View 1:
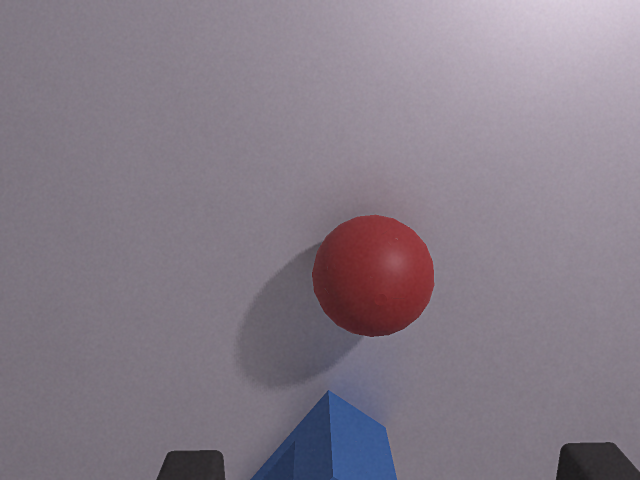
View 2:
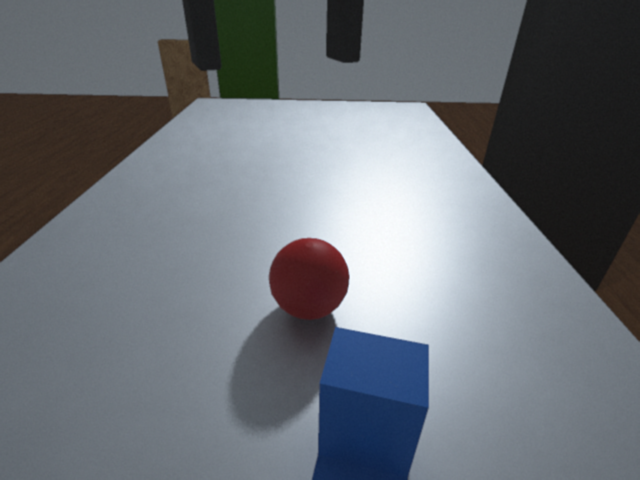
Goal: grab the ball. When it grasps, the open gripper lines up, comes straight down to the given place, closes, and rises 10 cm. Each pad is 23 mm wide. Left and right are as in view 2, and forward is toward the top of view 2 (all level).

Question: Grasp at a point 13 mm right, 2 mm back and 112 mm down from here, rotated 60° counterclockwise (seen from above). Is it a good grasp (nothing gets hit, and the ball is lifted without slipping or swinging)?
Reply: No
